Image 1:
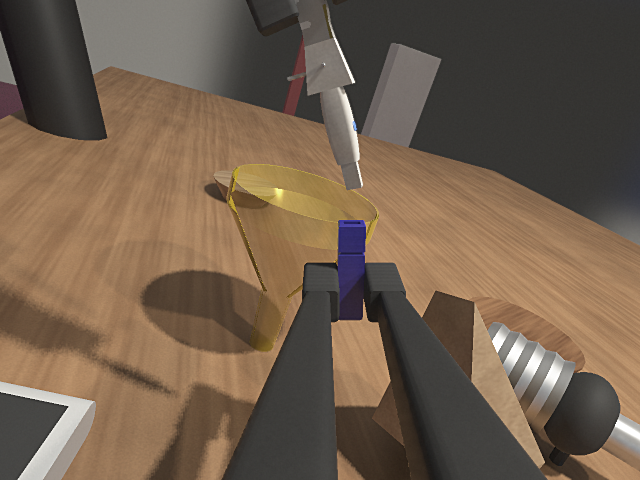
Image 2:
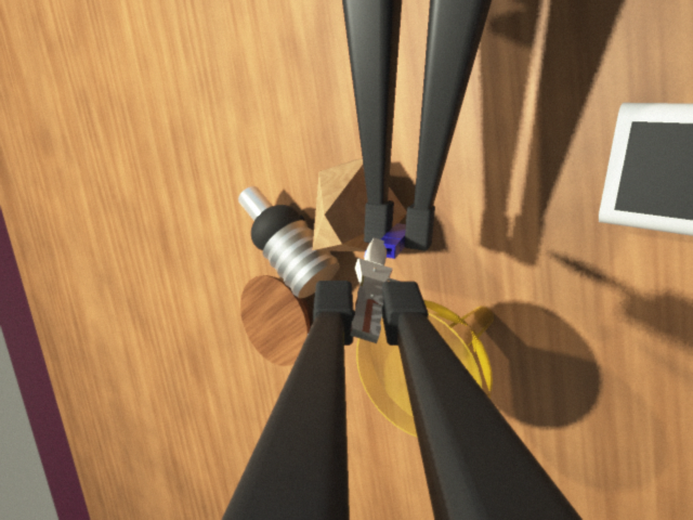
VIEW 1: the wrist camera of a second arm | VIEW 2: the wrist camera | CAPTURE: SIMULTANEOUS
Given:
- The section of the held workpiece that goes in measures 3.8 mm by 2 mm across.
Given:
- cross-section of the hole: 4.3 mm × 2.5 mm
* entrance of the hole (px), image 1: x=351, y=222
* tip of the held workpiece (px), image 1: x=354, y=188
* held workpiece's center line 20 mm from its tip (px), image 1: x=335, y=104
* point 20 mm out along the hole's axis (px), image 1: x=353, y=146
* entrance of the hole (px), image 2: x=385, y=251
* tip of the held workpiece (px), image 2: x=377, y=241
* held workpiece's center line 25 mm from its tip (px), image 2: x=373, y=270
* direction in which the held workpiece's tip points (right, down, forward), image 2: [0.11, -0.37, 0.92]
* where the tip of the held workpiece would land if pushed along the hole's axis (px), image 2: x=386, y=232
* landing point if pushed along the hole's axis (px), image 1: x=353, y=231

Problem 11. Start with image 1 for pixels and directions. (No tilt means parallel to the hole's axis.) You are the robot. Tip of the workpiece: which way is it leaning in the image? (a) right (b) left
a

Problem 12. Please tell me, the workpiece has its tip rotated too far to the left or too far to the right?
Too far to the right.

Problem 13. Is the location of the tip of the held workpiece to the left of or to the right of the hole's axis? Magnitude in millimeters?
right, 0.6 mm

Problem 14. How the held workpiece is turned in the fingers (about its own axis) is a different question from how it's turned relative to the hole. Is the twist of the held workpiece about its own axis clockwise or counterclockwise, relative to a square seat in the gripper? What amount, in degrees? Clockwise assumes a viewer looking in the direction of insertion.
clockwise, 15°

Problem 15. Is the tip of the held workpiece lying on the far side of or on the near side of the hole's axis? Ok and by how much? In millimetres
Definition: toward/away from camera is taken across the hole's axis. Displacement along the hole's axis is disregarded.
near side, 7.2 mm

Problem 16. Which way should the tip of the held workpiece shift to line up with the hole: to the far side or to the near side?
far side

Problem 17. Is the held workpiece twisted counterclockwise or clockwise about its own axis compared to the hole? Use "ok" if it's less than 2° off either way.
clockwise

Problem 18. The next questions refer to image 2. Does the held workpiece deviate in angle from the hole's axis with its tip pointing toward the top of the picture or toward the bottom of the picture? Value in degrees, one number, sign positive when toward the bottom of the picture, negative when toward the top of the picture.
-1
